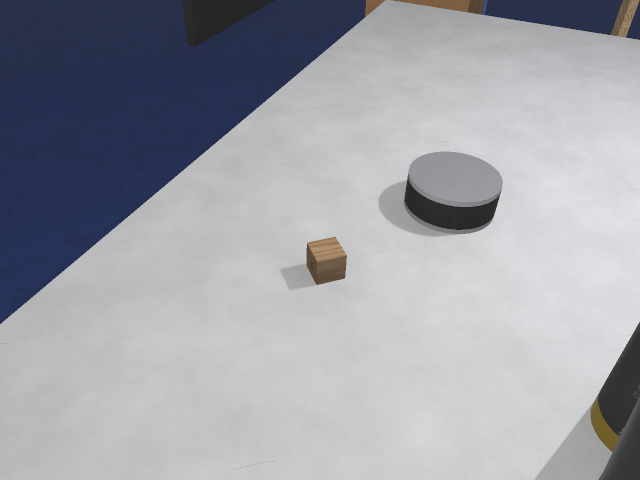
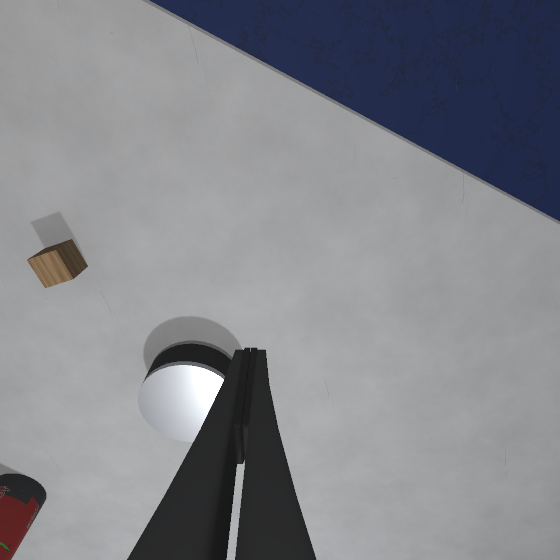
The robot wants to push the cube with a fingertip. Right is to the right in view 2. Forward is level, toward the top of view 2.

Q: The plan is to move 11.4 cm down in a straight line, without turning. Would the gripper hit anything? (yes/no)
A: no
